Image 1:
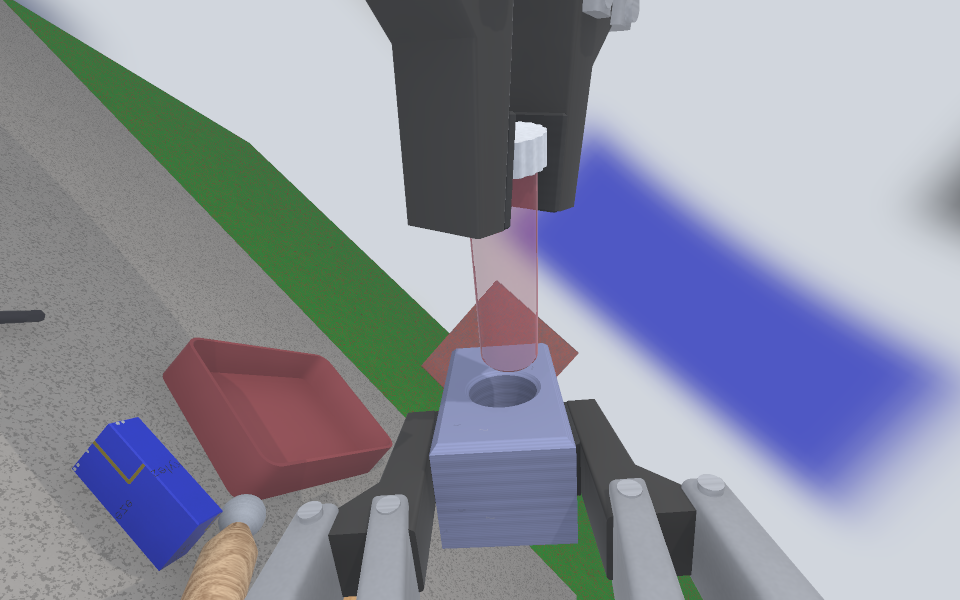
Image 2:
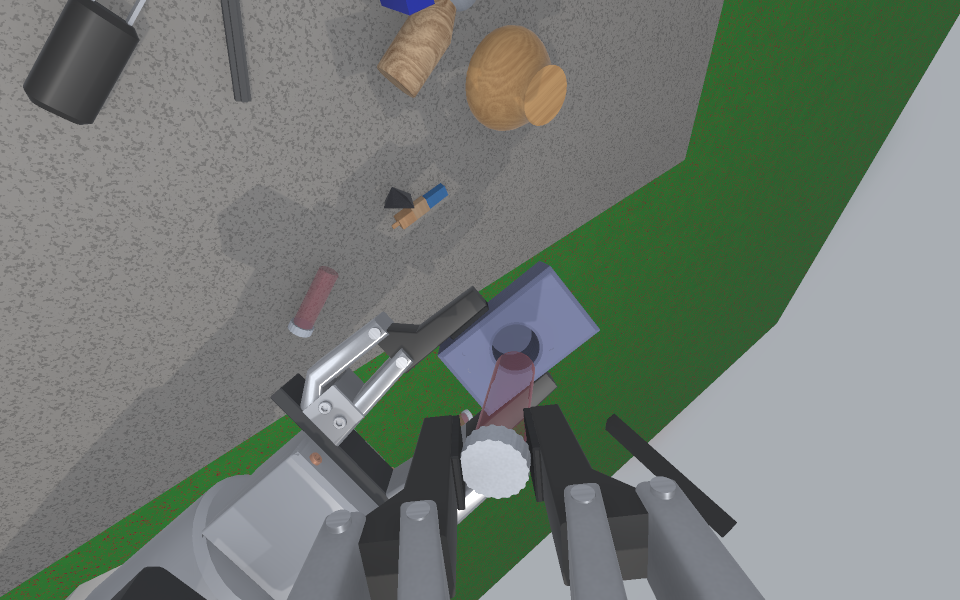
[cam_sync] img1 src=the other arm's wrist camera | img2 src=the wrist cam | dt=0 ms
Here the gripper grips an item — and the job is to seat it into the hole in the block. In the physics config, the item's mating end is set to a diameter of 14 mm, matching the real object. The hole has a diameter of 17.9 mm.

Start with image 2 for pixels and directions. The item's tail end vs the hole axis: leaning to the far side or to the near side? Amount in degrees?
far side, 6 degrees
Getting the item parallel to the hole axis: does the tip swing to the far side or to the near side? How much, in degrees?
far side, 6 degrees
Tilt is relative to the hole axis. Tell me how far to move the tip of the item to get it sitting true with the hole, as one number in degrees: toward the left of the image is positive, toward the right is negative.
14°
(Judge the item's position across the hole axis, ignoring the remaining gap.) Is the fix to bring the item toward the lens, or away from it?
Toward the lens, 4 mm.
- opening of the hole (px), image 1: (502, 387)
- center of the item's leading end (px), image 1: (509, 354)
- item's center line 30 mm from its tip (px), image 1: (504, 244)
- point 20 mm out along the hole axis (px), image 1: (496, 315)
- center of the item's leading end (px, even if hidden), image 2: (515, 368)
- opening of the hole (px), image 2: (516, 348)
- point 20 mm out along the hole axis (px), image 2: (522, 364)
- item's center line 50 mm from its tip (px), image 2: (494, 462)
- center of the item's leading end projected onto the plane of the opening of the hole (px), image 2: (512, 359)
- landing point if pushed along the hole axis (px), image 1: (512, 393)
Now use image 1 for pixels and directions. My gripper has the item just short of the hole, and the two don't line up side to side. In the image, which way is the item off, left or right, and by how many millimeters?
Right, 2 mm
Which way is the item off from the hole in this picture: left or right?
right
